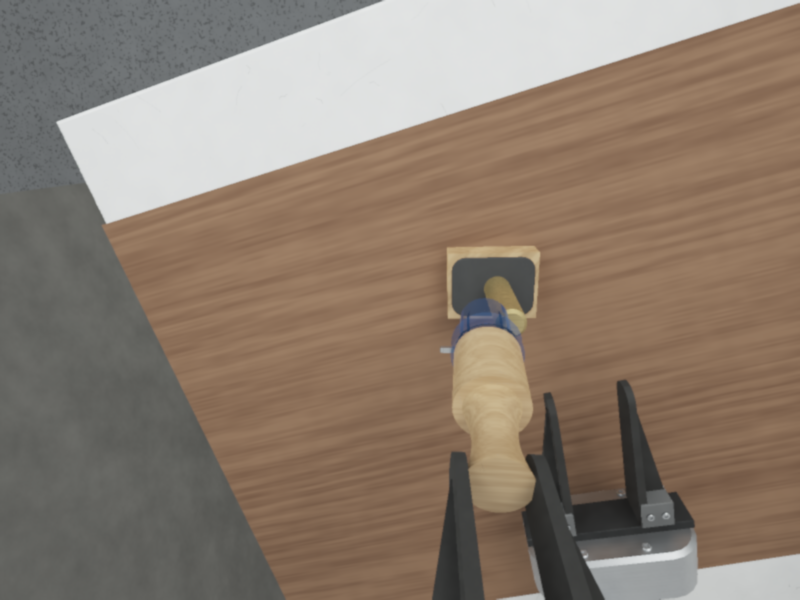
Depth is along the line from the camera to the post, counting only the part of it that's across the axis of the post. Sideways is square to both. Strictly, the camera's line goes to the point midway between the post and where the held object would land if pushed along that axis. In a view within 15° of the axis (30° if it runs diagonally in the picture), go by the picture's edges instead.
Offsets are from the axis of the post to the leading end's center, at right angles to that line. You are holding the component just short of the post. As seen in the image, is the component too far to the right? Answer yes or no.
No
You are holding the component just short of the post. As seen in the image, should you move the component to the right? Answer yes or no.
Yes
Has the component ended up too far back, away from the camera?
No
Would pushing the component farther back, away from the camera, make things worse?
No
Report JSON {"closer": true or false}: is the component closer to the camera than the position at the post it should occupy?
{"closer": true}
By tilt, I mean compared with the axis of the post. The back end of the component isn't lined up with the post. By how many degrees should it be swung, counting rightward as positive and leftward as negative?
+5°
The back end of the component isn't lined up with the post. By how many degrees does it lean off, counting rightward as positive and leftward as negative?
-5°
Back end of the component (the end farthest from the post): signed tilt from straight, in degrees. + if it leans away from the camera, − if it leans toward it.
5°
